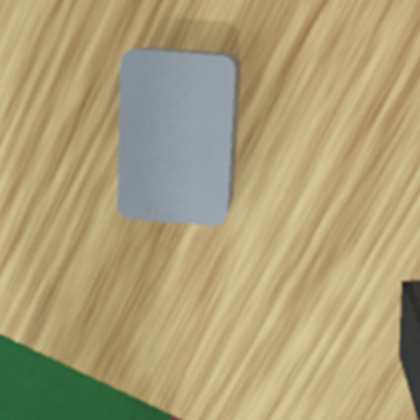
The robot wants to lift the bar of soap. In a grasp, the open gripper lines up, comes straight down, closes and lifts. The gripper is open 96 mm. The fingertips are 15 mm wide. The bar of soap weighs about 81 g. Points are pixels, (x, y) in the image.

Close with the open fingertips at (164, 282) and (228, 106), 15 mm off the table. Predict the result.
A finger hits the bar of soap on the way in.
